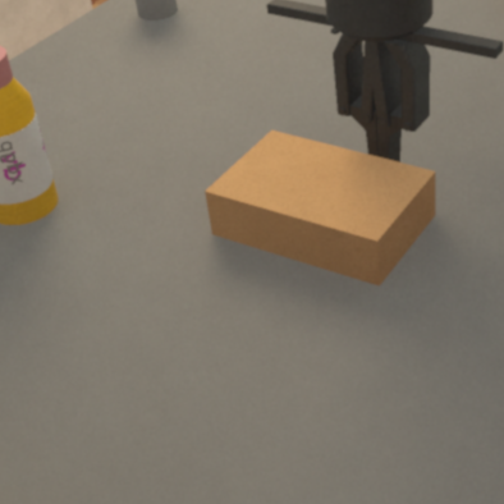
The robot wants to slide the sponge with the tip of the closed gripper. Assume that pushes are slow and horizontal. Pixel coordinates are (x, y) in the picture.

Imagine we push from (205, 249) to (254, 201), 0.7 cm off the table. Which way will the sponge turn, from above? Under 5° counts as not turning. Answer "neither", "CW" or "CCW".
CW
